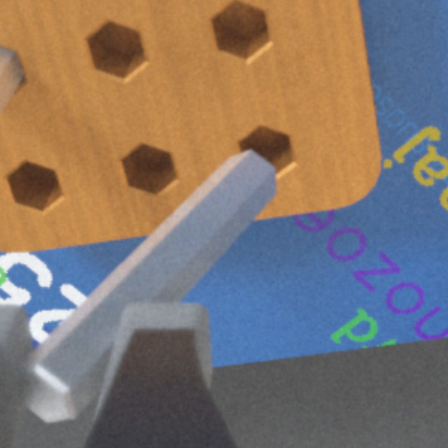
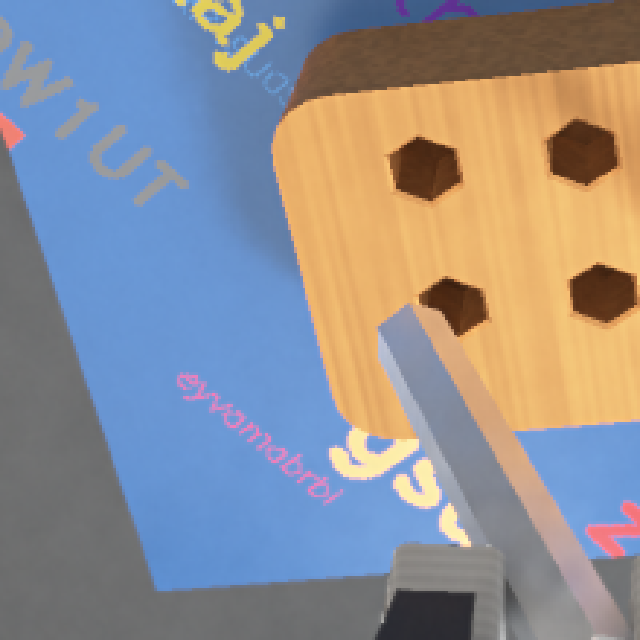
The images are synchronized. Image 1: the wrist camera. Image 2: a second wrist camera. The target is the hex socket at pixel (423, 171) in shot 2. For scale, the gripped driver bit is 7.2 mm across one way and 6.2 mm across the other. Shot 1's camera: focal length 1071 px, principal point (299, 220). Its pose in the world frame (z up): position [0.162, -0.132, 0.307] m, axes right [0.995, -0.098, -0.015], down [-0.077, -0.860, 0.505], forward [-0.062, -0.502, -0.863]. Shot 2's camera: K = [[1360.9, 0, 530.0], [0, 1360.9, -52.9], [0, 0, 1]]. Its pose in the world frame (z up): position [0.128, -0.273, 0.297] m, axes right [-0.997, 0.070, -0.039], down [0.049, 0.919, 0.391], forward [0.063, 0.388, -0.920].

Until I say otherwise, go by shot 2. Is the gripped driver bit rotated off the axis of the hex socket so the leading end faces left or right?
left
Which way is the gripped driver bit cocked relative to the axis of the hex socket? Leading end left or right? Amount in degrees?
23° left
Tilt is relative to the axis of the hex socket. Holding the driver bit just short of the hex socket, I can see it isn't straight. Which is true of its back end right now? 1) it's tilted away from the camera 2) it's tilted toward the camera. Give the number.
2
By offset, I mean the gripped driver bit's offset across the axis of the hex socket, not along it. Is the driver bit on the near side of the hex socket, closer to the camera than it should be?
No
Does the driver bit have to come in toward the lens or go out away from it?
in
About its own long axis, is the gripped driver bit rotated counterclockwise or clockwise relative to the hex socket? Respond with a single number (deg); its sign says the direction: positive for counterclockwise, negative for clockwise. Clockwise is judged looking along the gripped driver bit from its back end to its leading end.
-9
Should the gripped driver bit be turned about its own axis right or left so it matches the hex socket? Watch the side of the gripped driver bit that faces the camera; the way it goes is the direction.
left
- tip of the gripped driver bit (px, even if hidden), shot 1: (254, 174)
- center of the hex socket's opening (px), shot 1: (266, 154)
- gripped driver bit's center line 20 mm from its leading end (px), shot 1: (167, 265)
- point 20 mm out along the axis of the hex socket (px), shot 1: (259, 229)
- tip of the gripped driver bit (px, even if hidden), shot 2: (408, 332)
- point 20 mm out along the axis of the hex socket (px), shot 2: (399, 291)
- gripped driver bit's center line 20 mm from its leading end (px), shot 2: (483, 470)
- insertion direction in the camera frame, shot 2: [0.04, -0.39, 0.92]
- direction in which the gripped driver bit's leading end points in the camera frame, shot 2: [-0.38, -0.31, 0.87]
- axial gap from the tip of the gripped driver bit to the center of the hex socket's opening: 17.8 mm
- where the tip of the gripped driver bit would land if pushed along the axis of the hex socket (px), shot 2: (429, 223)
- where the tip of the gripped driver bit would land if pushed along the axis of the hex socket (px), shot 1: (261, 111)
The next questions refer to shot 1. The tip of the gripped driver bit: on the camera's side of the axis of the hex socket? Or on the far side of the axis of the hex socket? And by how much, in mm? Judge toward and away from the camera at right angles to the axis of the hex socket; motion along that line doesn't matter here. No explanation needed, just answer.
6.2 mm to the camera's side
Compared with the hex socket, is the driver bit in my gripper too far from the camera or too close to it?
It's too close to the camera.
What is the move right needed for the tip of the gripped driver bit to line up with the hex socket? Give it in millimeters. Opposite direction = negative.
1.2
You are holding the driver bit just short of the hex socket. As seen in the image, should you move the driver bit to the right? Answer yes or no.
Yes
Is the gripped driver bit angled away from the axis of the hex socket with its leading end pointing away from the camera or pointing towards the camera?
towards
